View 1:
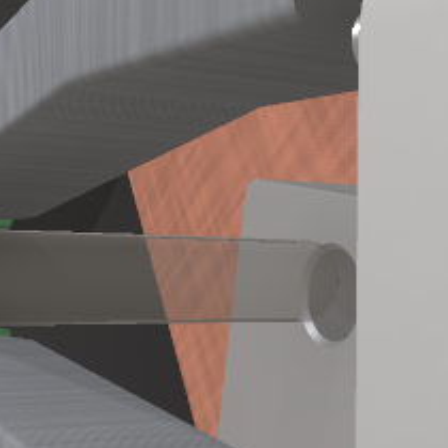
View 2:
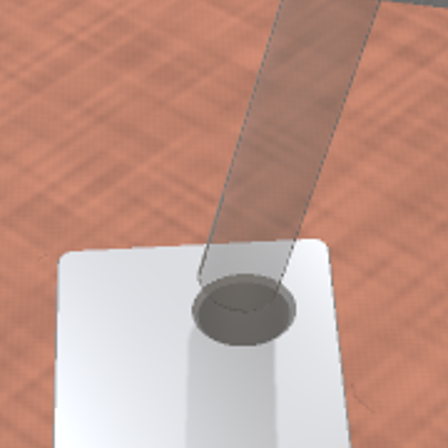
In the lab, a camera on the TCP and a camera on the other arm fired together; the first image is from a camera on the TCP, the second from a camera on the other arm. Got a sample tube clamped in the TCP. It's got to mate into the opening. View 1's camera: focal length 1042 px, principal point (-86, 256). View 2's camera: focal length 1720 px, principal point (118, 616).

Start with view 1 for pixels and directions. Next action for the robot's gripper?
Swing the sample tube's rear end 15 degrees away from the camera, pivoting on its tip. Move the sample tube 3 mm down in the image and 1 mm toward the camera. Then push it straight in.
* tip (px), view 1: (308, 280)
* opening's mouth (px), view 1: (328, 295)
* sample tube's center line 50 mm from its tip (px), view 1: (96, 278)
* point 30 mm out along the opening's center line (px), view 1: (183, 290)
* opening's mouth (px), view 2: (244, 309)
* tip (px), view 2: (236, 286)
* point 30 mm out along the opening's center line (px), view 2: (243, 185)
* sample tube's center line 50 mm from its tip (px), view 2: (309, 63)
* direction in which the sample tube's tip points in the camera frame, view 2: [-0.20, 0.60, 0.77]
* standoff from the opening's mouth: 4 mm
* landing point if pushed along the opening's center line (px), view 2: (236, 301)
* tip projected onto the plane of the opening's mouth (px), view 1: (326, 281)
